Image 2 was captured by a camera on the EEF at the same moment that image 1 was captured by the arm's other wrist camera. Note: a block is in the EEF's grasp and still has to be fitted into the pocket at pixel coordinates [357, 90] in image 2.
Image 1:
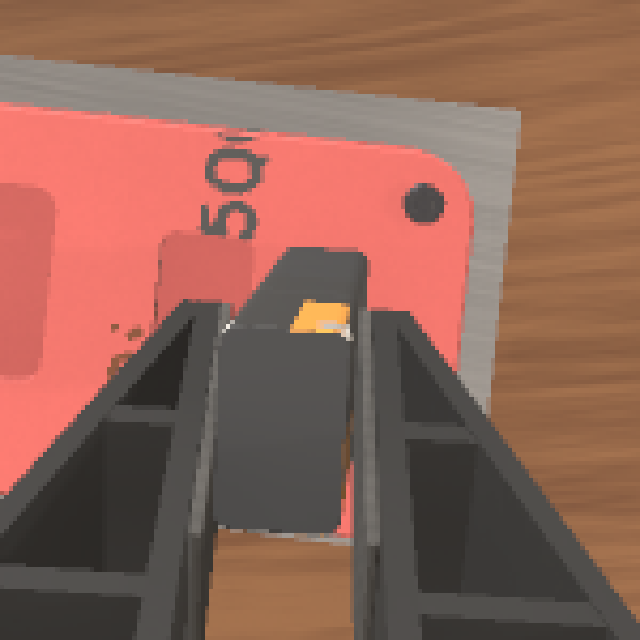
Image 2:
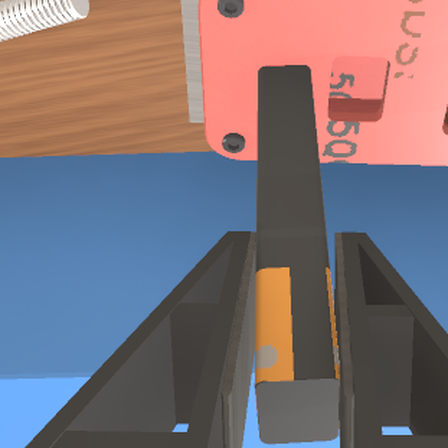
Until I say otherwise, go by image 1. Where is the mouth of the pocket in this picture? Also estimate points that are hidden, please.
(201,305)
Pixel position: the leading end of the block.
(322,315)
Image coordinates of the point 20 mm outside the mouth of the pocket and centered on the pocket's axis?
(181,334)
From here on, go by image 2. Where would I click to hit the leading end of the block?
(285,97)
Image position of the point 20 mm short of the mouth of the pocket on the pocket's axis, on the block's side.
(367,175)
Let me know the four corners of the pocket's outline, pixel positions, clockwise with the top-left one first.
(332,55), (391,57), (381,122), (326,121)
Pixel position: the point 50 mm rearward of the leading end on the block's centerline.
(297,384)
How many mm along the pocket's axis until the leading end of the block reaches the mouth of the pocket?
1.6 mm
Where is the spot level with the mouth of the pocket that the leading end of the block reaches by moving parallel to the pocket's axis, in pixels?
(285,90)
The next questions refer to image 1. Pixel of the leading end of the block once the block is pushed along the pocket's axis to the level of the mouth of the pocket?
(322,313)
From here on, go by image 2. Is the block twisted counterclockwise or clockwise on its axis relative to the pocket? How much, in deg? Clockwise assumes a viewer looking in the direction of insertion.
counterclockwise, 3°
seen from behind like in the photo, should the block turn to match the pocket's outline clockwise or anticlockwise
clockwise
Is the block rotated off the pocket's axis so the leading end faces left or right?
left
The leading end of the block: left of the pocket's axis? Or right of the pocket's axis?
left
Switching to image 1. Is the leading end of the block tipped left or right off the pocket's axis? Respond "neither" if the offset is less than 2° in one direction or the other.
right
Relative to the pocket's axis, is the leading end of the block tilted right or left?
right
